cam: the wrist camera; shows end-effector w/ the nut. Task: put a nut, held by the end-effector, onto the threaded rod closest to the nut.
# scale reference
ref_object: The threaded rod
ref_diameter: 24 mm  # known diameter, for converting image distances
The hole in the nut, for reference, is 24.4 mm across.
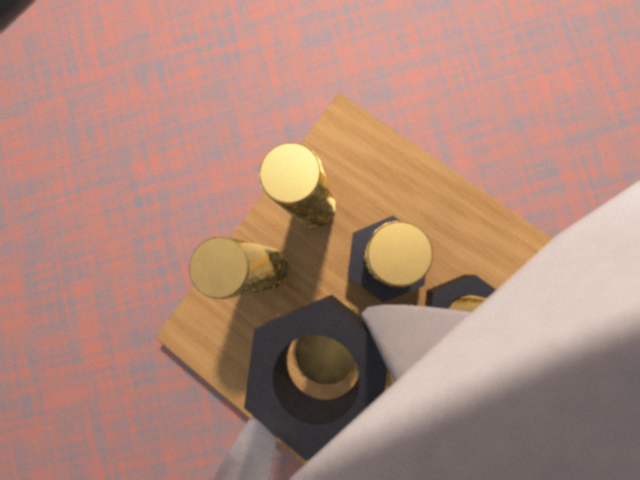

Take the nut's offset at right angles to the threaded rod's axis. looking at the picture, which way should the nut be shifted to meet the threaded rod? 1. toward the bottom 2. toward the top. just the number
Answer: 2
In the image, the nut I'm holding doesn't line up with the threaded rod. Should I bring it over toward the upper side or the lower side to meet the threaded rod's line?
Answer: upper
